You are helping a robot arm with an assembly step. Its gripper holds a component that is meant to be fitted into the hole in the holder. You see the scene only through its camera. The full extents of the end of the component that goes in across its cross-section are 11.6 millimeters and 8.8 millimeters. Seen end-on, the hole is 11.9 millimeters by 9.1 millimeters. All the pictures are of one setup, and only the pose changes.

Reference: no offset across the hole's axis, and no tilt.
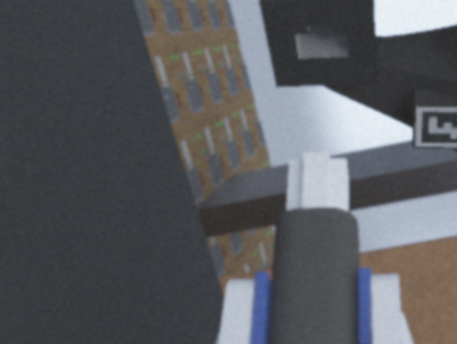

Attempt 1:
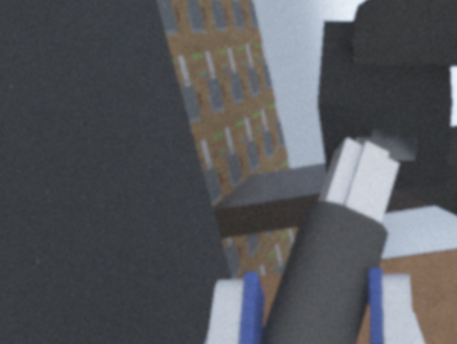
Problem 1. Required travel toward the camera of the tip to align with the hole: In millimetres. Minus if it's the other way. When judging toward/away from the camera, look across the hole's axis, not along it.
0
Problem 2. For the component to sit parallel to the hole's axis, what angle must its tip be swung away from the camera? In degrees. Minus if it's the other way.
11
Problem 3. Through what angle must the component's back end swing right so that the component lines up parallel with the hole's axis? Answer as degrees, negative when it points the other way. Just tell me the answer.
14
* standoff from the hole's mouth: 2 mm

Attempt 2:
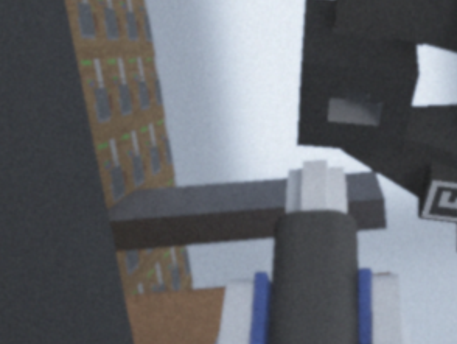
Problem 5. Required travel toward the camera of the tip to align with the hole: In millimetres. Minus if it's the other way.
-1
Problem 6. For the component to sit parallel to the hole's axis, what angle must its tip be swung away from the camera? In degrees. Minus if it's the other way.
-3
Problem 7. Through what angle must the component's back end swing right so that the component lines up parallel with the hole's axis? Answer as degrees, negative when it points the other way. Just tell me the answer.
0
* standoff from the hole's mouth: 21 mm

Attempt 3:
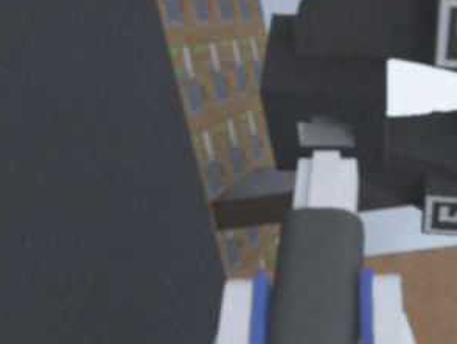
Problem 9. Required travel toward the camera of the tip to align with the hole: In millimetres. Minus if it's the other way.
-1
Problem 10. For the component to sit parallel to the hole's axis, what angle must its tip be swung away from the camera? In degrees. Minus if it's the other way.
0
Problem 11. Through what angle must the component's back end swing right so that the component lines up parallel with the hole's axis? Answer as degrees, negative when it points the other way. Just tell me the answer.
0
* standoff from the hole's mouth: 10 mm

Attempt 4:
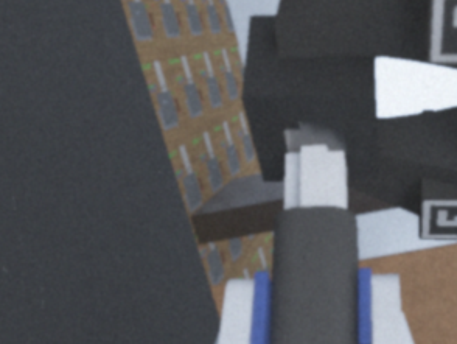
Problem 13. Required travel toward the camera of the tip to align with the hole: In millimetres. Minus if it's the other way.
3
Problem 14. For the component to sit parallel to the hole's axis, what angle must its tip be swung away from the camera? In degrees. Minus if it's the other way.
5
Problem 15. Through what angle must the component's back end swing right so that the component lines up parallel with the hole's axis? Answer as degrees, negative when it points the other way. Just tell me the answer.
-1
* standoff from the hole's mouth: 3 mm

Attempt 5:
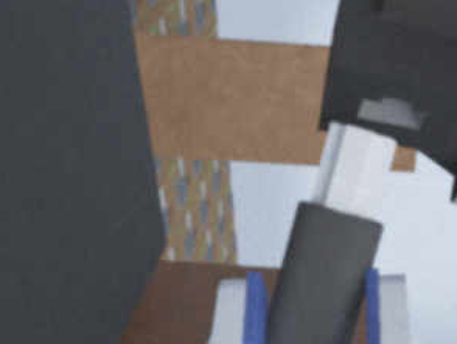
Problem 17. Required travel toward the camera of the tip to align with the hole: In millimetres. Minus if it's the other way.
-1
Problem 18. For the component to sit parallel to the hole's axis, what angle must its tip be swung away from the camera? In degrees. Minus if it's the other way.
21
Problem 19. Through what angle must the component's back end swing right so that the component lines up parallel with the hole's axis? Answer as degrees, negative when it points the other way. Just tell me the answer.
8
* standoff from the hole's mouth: 5 mm

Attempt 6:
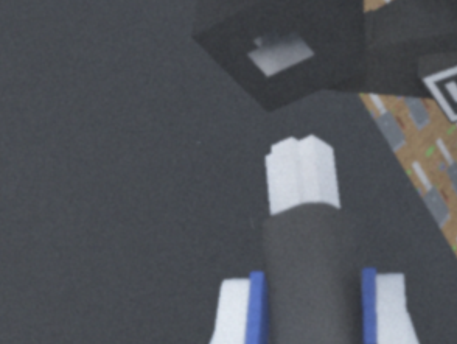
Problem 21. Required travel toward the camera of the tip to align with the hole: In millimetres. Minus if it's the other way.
6
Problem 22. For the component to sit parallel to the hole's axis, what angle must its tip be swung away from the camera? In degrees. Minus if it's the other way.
10
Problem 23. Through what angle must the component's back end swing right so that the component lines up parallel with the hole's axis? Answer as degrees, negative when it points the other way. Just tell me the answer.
-8
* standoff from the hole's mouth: 20 mm

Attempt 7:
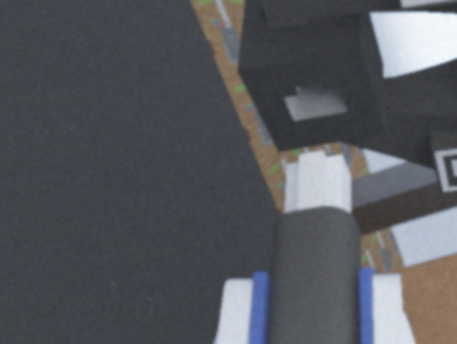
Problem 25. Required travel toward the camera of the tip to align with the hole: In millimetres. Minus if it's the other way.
4
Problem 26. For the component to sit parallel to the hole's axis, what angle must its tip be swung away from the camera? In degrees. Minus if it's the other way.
0
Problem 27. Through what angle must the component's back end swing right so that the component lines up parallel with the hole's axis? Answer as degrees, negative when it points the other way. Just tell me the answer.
0
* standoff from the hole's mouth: 14 mm
